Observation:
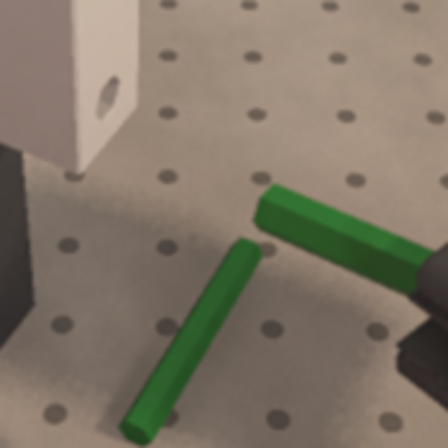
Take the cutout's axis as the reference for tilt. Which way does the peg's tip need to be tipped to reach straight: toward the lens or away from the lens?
Toward the lens, by 9.9°.
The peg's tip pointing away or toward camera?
away
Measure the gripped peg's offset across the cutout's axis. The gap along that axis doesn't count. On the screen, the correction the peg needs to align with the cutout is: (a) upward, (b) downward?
(a) upward
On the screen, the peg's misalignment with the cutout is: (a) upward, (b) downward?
(b) downward
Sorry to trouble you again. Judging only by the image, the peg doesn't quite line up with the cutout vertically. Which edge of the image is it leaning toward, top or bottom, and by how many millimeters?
Bottom, 7 mm
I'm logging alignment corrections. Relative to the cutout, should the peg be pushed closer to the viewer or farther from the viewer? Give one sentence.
It should be pushed farther from the viewer.
